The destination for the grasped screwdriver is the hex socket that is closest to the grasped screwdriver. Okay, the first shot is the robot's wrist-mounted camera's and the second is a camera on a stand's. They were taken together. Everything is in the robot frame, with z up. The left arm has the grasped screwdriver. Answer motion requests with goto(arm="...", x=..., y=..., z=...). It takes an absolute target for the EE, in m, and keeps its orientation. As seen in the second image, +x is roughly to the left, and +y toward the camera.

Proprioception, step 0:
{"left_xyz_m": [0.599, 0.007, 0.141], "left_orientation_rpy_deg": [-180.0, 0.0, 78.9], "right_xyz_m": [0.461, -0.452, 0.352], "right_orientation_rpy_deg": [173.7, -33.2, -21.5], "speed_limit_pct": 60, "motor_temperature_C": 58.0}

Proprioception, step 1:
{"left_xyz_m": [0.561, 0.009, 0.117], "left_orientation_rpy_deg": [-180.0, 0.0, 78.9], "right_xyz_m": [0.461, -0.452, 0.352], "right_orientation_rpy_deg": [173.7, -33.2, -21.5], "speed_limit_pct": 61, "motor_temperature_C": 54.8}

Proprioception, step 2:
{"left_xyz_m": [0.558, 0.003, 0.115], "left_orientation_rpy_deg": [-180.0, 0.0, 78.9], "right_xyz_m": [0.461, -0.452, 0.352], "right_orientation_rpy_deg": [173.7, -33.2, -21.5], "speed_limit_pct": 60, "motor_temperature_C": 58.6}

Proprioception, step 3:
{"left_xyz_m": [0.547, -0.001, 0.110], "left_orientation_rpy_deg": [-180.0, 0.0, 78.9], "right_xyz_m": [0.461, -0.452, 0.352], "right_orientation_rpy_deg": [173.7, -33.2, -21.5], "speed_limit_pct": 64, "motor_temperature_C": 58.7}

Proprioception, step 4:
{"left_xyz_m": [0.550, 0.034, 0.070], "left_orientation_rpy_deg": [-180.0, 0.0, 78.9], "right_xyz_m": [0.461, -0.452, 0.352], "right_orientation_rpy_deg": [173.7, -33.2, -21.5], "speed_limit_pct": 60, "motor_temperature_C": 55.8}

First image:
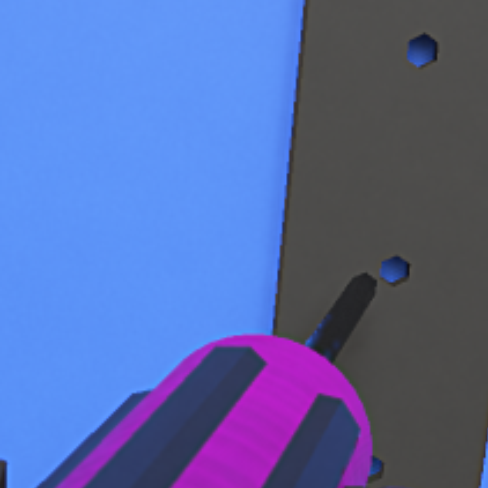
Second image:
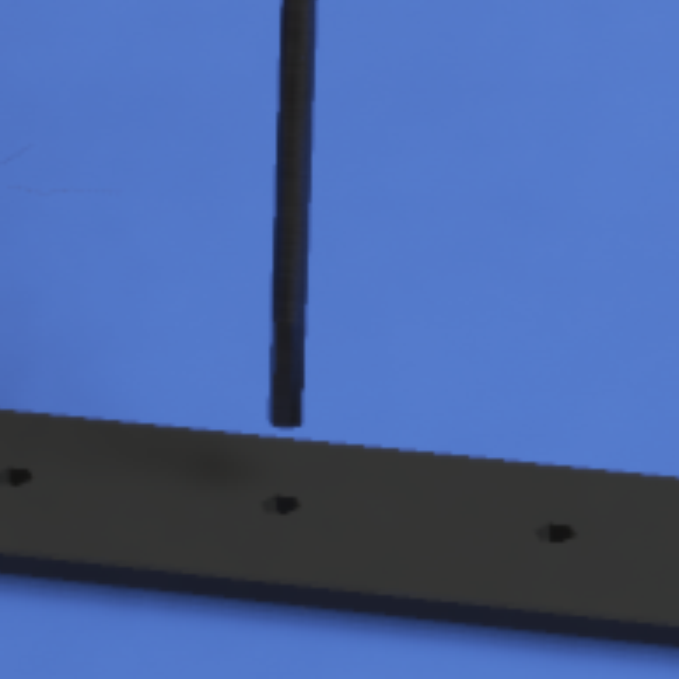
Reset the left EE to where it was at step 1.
goto(arm="left", x=0.561, y=0.009, z=0.117)

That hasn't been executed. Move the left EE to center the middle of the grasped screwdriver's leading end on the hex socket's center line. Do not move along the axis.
goto(arm="left", x=0.550, y=0.038, z=0.070)
